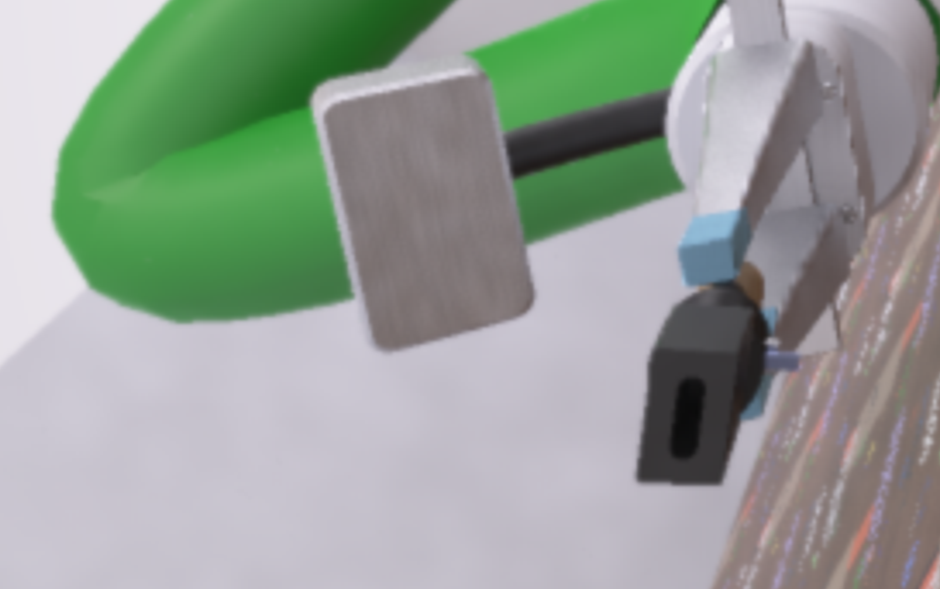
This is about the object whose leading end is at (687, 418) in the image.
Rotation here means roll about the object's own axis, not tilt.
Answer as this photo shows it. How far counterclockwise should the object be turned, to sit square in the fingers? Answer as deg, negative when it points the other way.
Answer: +16
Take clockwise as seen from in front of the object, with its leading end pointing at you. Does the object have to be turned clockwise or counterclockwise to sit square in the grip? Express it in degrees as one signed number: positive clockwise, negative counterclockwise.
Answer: -16
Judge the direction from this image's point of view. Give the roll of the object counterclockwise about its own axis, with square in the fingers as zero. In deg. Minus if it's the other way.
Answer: -16
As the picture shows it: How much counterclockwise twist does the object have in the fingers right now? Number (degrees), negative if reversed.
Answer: -16
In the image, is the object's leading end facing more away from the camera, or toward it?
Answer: Toward
